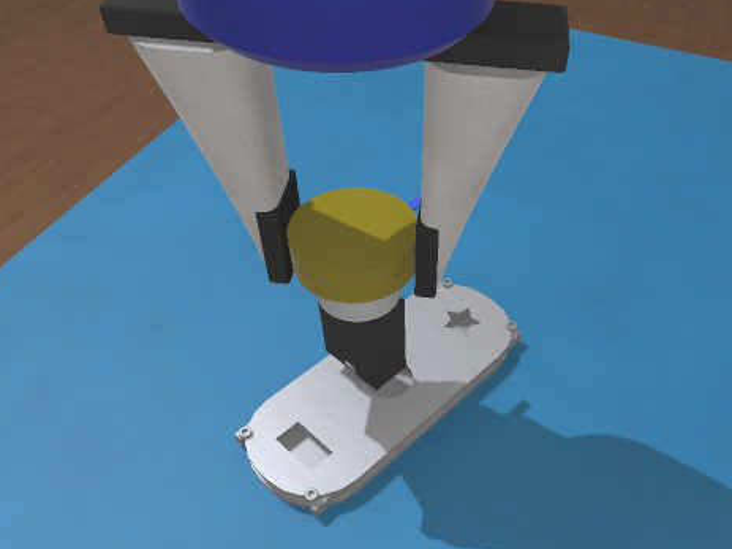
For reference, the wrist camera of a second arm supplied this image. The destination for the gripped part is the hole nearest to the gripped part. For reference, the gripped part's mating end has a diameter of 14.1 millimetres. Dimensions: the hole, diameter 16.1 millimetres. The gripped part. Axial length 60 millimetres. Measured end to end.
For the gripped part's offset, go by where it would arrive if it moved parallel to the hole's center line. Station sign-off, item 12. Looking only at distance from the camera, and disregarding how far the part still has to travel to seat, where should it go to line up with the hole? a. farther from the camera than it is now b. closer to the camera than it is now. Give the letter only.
b

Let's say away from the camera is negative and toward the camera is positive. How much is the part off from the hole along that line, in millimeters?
-2.7 mm

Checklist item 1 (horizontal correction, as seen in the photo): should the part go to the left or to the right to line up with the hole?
Right
